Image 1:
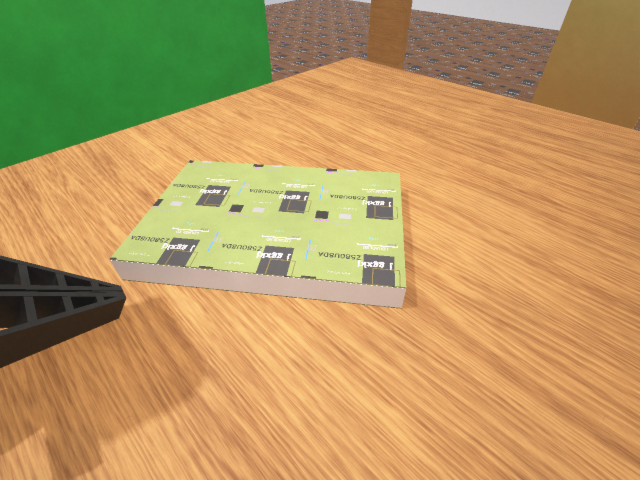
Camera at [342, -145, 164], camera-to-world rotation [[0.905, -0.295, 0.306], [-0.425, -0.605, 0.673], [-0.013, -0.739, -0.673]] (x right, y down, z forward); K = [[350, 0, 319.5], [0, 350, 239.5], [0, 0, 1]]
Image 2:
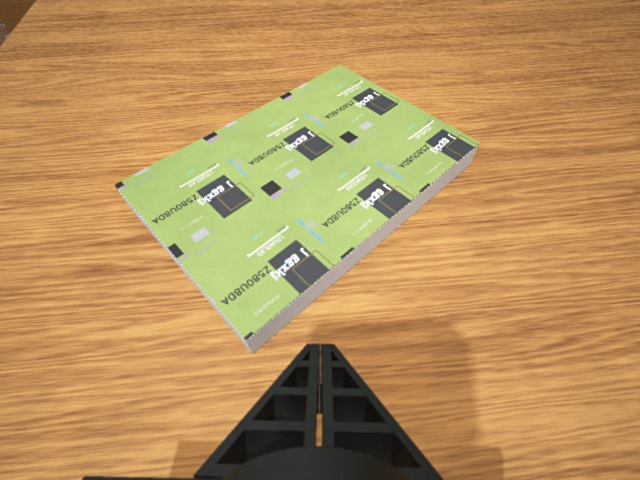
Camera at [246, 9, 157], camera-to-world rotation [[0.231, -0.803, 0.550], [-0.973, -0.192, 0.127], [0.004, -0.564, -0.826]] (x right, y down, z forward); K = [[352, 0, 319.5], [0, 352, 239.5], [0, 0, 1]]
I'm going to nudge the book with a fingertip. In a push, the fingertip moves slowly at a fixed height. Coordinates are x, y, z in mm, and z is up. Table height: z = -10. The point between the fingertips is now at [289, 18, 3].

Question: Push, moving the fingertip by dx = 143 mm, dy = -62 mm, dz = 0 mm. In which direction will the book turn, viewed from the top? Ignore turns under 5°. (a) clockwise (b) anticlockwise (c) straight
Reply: c
